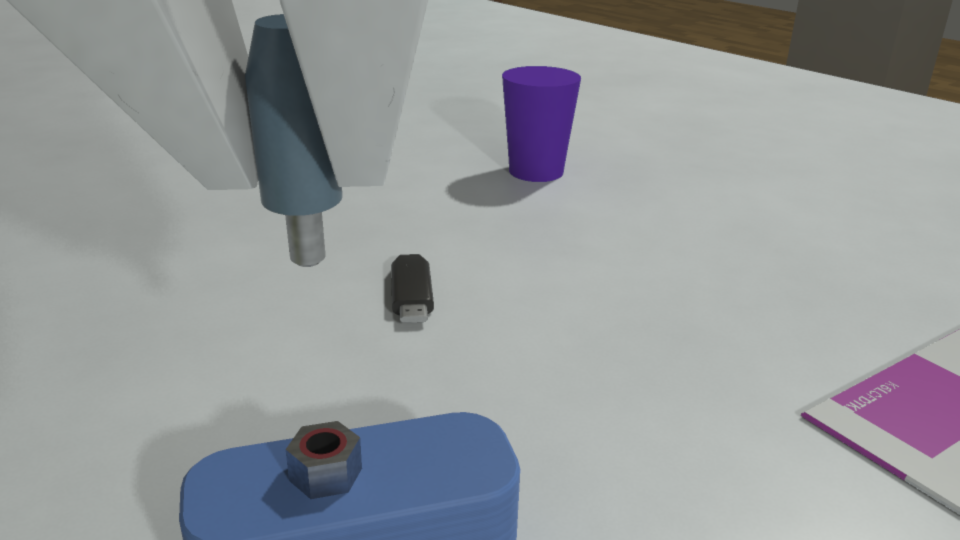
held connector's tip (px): (308, 260)
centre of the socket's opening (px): (323, 443)
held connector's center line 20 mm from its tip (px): (296, 141)
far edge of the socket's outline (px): (322, 432)
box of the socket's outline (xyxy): [305, 432, 340, 454]
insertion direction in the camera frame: [-0.02, 0.88, 0.47]
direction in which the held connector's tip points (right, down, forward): [-0.02, 0.86, 0.51]
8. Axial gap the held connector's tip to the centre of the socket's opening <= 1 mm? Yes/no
no
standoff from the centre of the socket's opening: 36.9 mm
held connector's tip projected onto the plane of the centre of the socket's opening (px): (324, 445)
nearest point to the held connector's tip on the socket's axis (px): (307, 259)
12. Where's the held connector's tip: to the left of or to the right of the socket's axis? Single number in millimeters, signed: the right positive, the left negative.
0.2
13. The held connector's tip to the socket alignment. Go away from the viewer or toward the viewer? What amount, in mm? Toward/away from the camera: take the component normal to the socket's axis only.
away, 0.7 mm
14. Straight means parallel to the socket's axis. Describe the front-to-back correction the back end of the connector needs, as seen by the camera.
Leaning away from the camera
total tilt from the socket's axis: 3 deg
